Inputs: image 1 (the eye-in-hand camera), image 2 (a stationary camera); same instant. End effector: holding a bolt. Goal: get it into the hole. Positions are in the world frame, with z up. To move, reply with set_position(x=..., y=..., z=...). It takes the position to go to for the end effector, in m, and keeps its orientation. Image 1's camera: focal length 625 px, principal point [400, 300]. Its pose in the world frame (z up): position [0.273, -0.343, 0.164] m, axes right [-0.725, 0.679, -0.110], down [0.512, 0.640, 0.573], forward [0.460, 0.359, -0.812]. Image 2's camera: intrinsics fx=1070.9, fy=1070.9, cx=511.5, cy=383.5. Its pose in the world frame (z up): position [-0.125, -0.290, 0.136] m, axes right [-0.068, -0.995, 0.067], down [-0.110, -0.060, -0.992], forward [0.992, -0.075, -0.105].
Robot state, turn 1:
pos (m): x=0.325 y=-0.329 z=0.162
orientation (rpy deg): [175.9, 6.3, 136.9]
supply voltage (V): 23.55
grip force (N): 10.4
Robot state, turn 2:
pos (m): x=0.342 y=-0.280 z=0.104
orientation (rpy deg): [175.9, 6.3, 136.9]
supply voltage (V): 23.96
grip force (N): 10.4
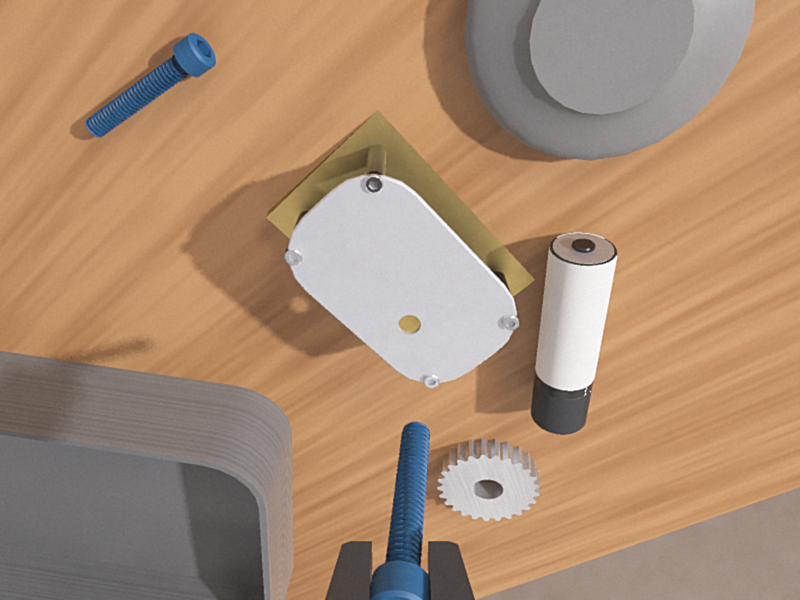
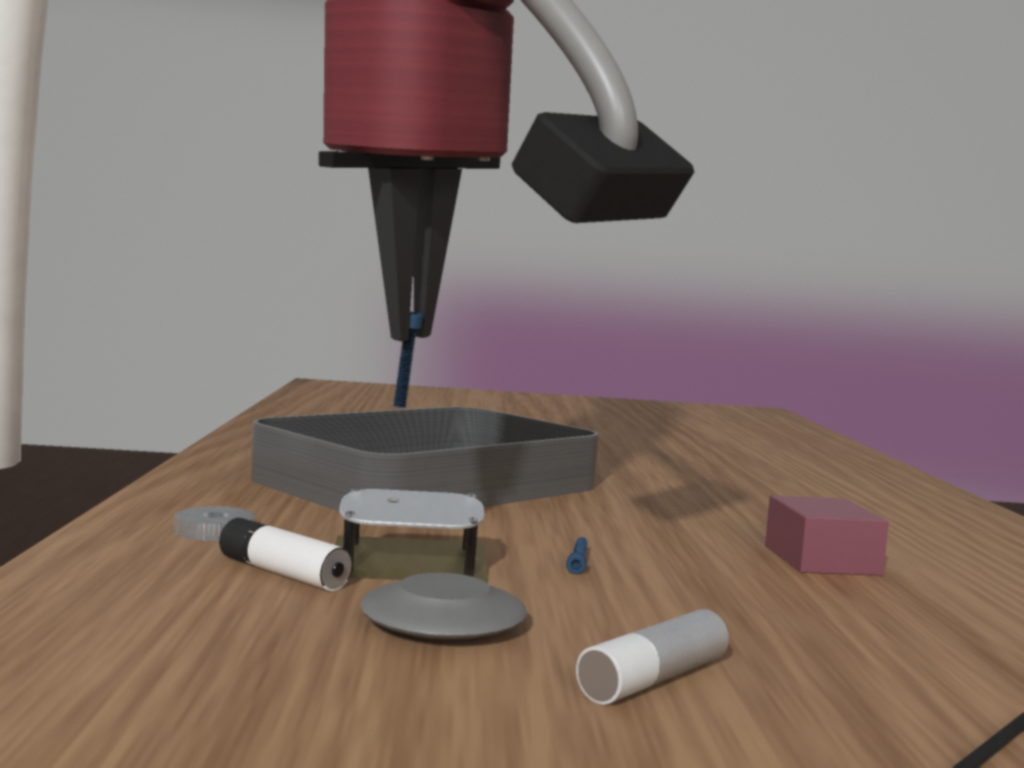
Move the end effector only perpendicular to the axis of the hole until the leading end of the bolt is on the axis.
set_position(x=0.343, y=-0.280, z=0.104)

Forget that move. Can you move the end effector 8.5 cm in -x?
set_position(x=0.257, y=-0.280, z=0.104)

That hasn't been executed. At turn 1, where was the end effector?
x=0.325 y=-0.329 z=0.162
